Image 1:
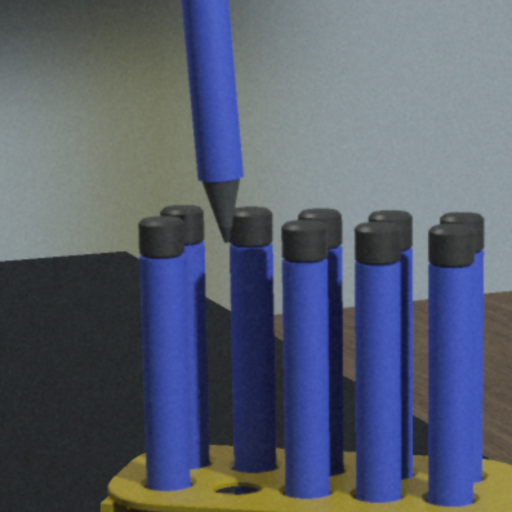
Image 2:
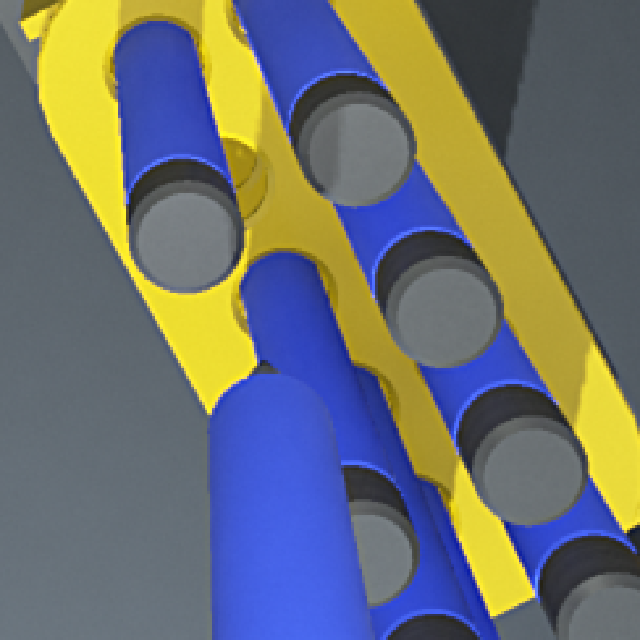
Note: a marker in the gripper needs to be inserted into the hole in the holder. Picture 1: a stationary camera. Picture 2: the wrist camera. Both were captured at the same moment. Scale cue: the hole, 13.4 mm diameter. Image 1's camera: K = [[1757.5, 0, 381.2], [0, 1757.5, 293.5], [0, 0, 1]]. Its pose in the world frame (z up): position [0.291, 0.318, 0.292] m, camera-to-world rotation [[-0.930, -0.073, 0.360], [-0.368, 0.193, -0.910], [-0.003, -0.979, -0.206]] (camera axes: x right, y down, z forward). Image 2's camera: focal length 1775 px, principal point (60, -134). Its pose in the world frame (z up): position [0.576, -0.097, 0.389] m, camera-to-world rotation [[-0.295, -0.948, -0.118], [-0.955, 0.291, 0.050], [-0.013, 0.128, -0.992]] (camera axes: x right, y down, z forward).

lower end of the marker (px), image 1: (226, 242)
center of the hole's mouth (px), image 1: (237, 486)
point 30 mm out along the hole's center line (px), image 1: (235, 379)
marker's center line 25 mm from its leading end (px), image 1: (218, 148)
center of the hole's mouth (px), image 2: (221, 184)
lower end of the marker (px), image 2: (263, 366)
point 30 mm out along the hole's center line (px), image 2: (239, 256)
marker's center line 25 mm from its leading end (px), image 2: (274, 467)
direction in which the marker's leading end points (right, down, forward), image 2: [0.07, -0.09, 0.99]
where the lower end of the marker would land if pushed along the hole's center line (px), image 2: (216, 175)
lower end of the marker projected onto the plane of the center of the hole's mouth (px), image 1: (231, 485)
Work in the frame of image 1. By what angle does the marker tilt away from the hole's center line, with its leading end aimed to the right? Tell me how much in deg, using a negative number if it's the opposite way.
4
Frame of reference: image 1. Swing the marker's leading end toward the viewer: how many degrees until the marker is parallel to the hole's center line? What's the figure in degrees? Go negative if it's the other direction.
1
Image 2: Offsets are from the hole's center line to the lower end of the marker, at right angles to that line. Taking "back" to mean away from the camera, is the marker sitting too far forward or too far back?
too far forward
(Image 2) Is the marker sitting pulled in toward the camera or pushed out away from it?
Pulled in toward the camera, 2 mm.
